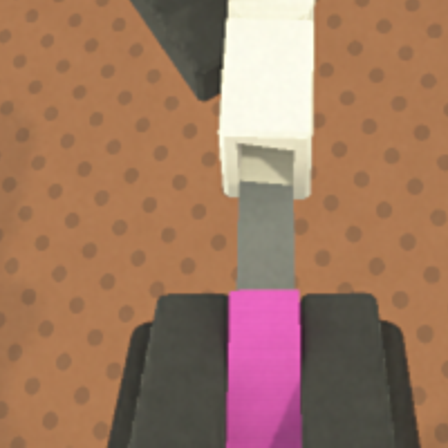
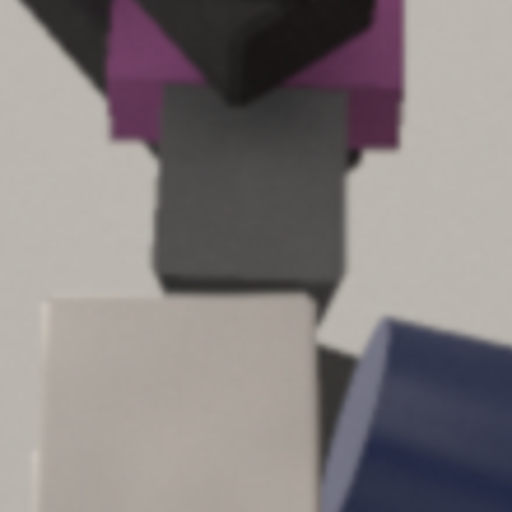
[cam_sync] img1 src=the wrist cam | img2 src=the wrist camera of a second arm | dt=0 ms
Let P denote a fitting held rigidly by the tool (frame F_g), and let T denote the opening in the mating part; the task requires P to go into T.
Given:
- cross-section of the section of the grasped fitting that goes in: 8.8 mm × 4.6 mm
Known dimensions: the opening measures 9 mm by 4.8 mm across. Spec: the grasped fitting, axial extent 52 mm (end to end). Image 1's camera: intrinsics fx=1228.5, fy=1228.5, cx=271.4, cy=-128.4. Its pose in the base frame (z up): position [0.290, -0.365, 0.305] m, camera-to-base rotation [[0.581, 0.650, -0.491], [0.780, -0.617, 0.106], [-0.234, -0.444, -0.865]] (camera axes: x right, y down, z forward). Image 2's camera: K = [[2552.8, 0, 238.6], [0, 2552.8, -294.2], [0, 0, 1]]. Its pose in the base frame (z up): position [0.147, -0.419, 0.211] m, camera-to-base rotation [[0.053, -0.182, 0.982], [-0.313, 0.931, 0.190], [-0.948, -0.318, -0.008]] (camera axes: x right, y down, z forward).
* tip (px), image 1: x=267, y=200
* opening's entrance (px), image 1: x=265, y=168
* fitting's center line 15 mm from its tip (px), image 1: x=266, y=381
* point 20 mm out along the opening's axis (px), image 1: x=255, y=413
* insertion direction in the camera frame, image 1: [0.04, -0.76, 0.65]
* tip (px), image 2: x=247, y=303
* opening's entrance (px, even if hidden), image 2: x=181, y=332
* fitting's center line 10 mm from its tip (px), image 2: x=254, y=120
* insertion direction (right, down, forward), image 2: [0.00, 0.74, -0.67]
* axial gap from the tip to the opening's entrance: 2 mm
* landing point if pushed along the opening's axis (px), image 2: x=247, y=333
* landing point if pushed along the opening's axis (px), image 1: x=268, y=184

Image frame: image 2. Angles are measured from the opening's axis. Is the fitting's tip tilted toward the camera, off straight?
Yes.

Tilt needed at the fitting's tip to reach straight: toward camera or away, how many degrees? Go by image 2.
Away, 2°

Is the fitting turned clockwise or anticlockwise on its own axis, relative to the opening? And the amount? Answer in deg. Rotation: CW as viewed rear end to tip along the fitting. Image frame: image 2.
anticlockwise, 1°

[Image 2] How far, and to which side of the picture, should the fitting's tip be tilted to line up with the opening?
2° to the right

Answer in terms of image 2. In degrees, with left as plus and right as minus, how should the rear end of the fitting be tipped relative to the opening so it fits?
+2°

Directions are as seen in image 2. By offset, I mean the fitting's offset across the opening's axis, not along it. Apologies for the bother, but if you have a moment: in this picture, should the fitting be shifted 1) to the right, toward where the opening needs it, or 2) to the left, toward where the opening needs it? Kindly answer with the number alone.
2

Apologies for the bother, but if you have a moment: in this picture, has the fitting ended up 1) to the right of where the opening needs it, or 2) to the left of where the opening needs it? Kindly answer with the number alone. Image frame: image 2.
1
